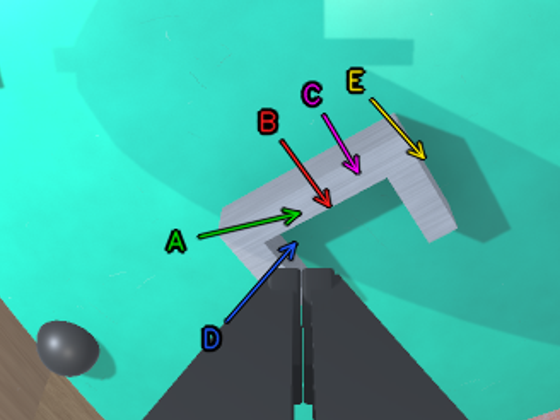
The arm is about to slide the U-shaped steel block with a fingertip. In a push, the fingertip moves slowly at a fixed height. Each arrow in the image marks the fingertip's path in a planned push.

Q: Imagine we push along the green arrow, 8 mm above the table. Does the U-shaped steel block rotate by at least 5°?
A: No
